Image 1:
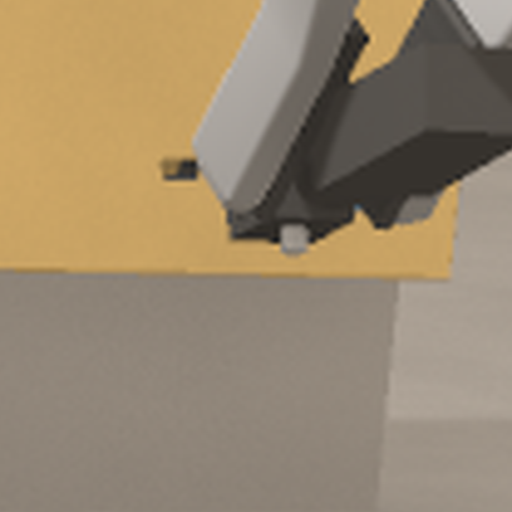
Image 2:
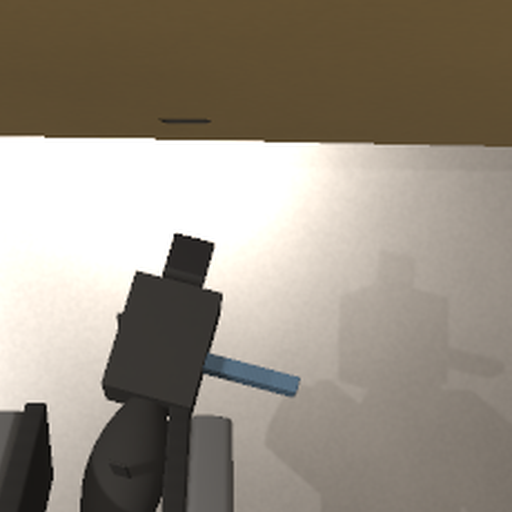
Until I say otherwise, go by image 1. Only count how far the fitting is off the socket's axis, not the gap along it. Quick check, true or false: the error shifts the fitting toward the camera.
False
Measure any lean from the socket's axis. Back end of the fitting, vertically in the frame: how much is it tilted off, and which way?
16°, up
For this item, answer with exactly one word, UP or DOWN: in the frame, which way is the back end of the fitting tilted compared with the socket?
UP
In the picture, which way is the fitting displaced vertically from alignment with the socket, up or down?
Down
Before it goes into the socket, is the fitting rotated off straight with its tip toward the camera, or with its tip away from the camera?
It's rotated with its tip away from the camera.
